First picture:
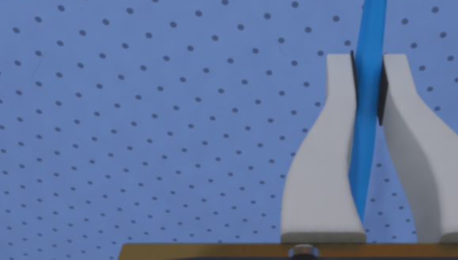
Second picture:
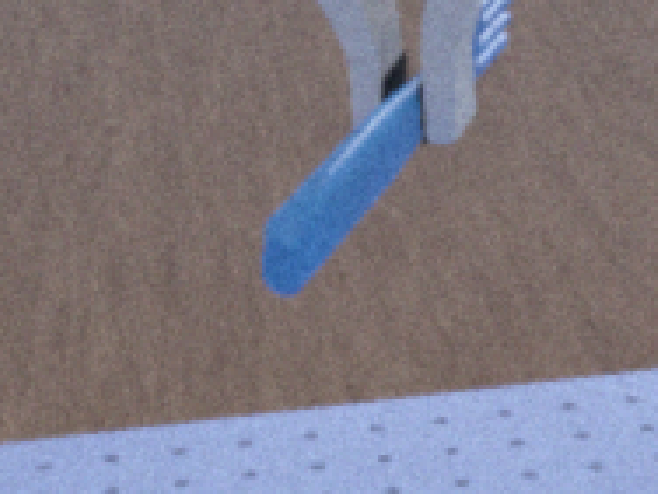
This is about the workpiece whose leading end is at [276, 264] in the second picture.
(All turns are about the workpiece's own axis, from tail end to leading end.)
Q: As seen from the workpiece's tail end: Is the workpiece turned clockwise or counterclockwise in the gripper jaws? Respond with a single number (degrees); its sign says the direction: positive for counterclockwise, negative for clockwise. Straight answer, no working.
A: 7.2
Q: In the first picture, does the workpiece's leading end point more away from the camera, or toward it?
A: Away
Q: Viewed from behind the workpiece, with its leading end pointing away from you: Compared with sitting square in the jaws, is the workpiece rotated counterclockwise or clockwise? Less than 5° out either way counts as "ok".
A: Counterclockwise
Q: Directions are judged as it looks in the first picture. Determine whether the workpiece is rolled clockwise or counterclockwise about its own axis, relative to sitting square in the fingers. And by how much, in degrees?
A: Counterclockwise, 7.2°
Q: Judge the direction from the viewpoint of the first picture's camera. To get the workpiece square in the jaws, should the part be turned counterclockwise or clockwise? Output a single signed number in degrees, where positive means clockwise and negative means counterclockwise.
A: 7.2
